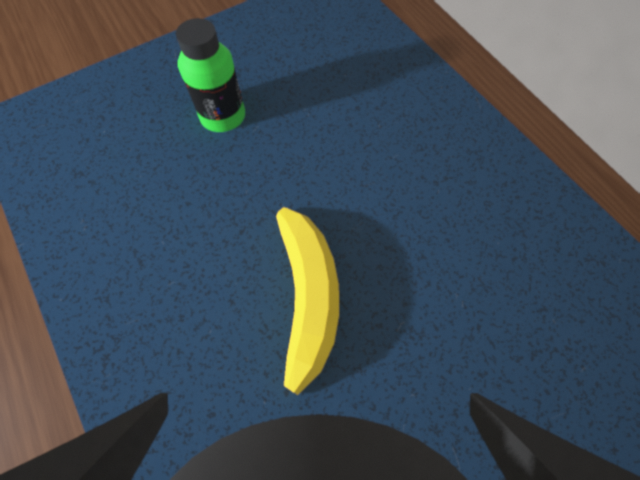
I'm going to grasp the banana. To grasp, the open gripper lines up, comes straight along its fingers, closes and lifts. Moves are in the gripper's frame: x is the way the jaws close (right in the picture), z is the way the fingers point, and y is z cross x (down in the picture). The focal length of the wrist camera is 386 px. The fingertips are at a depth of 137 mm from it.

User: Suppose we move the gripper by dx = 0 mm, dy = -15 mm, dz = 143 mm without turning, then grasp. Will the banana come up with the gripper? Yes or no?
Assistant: Yes

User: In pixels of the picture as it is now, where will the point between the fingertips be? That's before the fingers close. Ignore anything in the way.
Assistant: [319, 278]

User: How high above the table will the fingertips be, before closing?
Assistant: 11 mm
